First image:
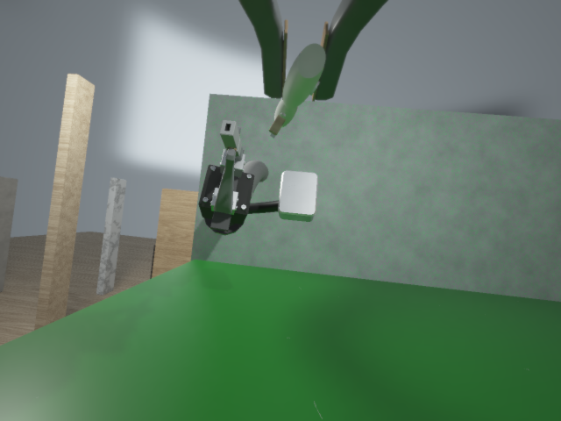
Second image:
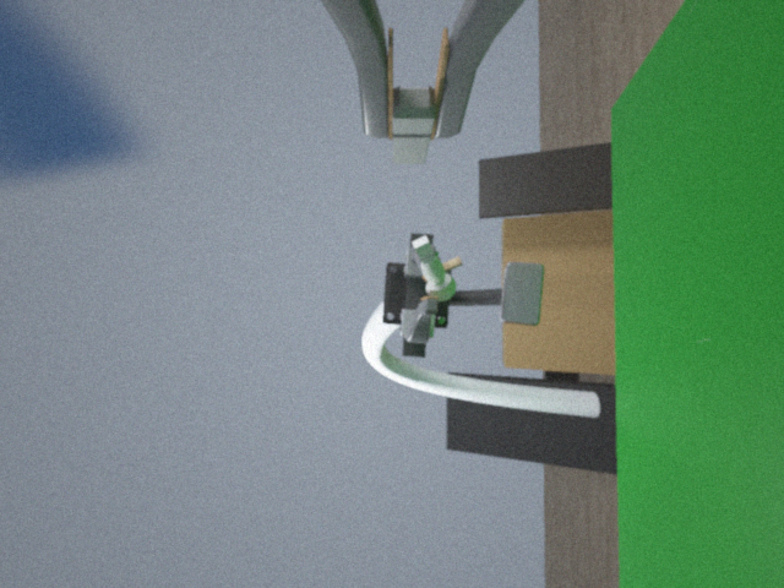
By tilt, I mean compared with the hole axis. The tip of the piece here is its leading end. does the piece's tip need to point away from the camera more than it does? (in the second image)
no
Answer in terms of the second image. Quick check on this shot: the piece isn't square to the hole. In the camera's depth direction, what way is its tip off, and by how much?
Away from the camera, 10°
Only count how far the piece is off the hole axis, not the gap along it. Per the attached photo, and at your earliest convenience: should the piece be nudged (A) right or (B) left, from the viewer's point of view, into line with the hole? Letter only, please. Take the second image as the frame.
B
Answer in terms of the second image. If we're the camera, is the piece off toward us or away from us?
toward us
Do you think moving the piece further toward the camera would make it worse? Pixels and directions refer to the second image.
Yes
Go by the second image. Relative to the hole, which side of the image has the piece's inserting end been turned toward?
Left
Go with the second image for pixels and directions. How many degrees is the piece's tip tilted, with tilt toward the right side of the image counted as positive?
-19°
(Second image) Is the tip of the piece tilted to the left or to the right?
The tip is tilted to the left.
